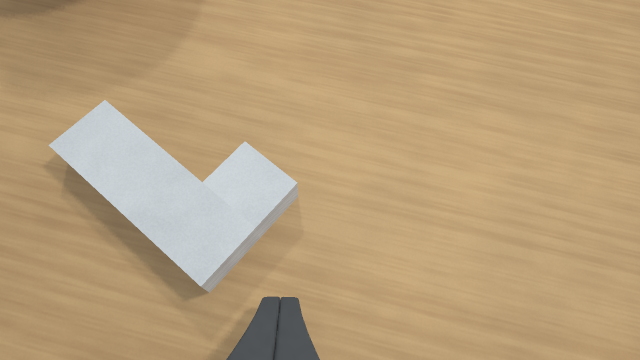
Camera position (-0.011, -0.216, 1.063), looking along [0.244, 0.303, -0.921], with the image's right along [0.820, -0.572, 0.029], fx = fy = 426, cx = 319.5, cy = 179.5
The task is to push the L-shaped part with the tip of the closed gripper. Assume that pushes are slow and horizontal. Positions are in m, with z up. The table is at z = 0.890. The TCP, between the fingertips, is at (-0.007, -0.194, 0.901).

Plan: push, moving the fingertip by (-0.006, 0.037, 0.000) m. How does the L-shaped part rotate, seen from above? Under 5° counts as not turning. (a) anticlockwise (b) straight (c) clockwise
b
